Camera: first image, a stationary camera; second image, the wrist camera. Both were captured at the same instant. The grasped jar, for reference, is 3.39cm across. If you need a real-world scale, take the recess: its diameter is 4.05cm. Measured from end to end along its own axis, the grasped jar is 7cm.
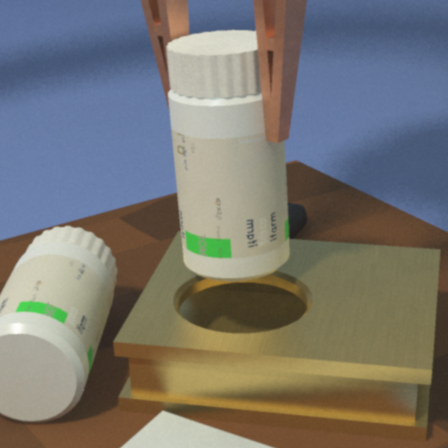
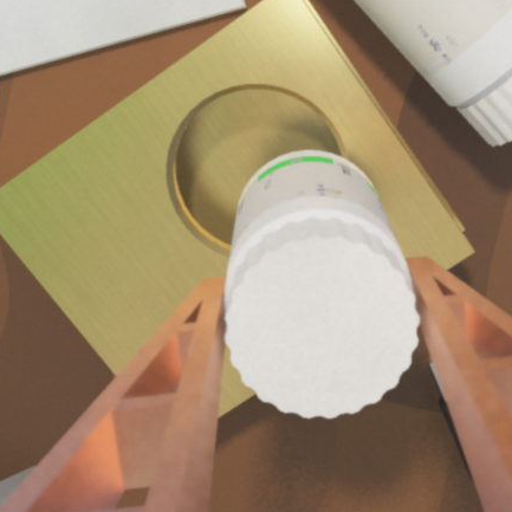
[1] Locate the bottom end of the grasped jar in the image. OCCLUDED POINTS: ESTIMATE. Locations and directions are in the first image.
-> (237, 261)
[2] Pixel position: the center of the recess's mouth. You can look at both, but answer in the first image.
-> (242, 298)
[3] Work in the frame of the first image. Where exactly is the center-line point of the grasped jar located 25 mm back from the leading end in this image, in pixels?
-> (231, 187)
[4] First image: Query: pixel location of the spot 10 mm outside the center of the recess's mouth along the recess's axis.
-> (242, 269)
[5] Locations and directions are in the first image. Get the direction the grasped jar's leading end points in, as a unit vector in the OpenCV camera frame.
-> [0.06, 0.89, 0.46]
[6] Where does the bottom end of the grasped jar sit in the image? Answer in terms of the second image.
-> (309, 219)
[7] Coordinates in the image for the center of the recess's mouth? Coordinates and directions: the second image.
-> (258, 175)
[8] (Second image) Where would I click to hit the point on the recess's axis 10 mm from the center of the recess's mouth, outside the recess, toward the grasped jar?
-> (254, 185)
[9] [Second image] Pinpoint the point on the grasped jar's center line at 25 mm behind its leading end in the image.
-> (313, 250)
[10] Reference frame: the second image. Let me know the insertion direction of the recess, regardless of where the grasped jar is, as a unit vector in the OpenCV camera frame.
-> [-0.01, -0.26, 0.97]
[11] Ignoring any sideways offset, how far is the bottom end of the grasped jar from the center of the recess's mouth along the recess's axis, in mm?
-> 5.2 mm
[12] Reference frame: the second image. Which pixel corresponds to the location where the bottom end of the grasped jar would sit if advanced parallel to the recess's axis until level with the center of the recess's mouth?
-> (310, 213)
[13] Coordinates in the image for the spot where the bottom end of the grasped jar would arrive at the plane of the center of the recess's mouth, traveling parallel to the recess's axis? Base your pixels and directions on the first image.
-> (237, 275)
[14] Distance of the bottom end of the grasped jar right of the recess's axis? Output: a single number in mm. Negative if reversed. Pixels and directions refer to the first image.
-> -1.6
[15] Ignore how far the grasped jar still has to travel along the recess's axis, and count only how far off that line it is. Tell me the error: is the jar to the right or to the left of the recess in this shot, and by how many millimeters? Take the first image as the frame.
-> To the left, 1.6 millimeters
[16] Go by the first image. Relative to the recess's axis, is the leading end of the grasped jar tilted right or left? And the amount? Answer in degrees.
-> 2.7 deg right
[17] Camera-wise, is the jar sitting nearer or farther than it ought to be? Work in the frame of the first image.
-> farther
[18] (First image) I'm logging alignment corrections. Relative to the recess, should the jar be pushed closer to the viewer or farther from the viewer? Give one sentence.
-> It should be pushed closer to the viewer.
